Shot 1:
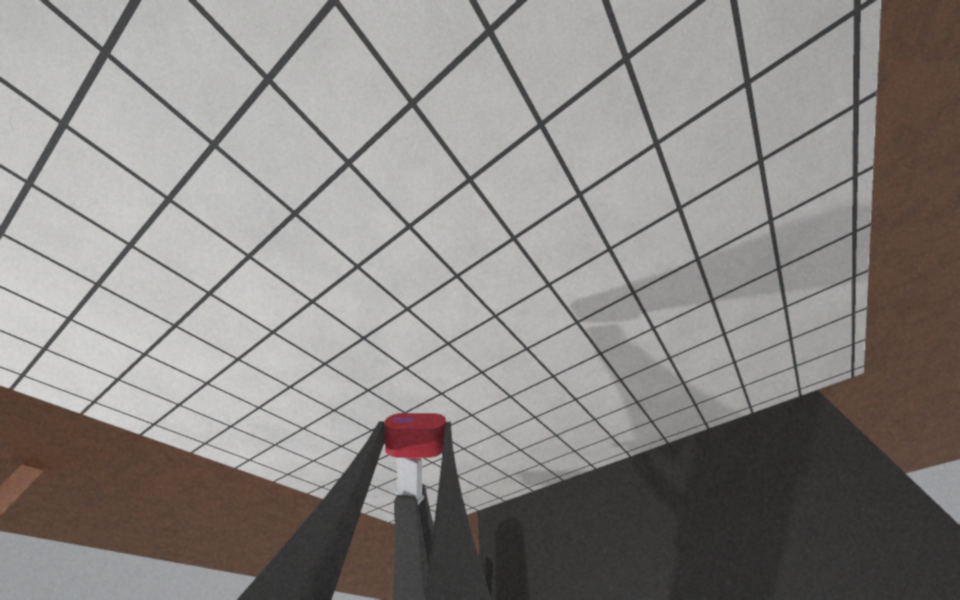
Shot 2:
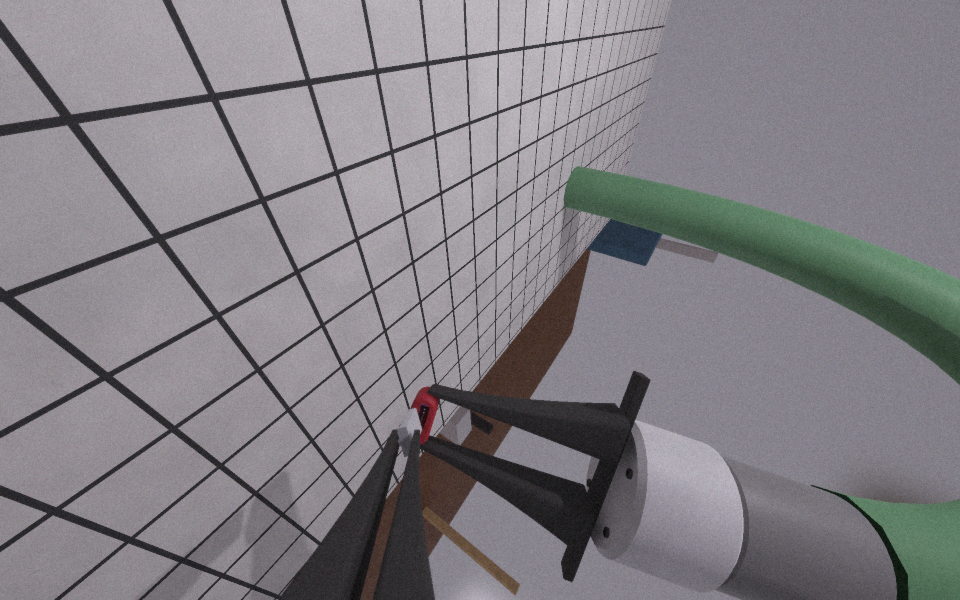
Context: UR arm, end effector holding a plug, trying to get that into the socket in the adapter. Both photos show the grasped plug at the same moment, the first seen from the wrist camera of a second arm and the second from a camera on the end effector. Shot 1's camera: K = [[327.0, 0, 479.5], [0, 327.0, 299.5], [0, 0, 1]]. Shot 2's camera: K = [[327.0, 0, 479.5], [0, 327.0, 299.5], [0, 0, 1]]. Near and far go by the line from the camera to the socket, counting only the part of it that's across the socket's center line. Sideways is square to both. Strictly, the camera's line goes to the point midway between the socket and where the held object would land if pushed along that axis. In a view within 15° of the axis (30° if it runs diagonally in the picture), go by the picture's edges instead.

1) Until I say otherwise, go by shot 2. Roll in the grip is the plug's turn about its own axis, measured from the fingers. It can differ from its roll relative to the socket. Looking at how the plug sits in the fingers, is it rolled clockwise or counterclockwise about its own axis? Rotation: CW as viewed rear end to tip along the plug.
Counterclockwise
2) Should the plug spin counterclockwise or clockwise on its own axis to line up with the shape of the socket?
Clockwise
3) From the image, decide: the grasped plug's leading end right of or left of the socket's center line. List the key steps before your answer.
Tip at (415, 419), socket at (422, 417)
Gap along the axis ≈ 5.0 mm
Pushed straight in, it lands at (417, 415)
Its miss has a component of 5.4 px left
Scale that way ≈ 1.79 px/mm
Offset = 5.4 / 1.79 = 3.0 mm
Final answer: Left
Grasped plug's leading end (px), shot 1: (409, 456)
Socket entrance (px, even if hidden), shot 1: (408, 451)
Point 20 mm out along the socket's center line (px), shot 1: (409, 487)
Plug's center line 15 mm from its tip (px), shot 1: (409, 482)
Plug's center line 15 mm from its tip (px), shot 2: (409, 433)
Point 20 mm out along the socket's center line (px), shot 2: (414, 436)
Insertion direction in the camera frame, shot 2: [0.00, -0.12, 0.99]
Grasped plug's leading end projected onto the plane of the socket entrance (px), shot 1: (409, 447)
